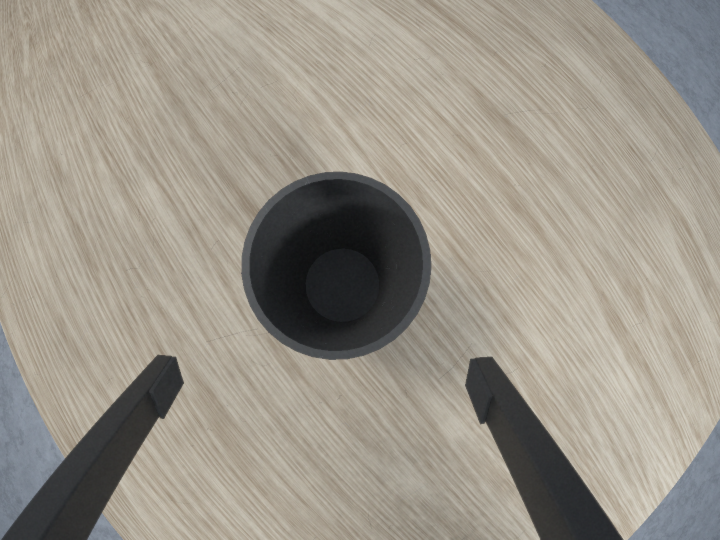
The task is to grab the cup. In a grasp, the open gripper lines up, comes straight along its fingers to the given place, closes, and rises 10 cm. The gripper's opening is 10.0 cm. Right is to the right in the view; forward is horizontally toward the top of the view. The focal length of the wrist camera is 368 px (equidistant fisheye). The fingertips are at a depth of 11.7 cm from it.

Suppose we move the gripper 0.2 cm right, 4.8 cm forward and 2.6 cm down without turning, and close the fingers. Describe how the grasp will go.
It's held firmly, and lifts cleanly.
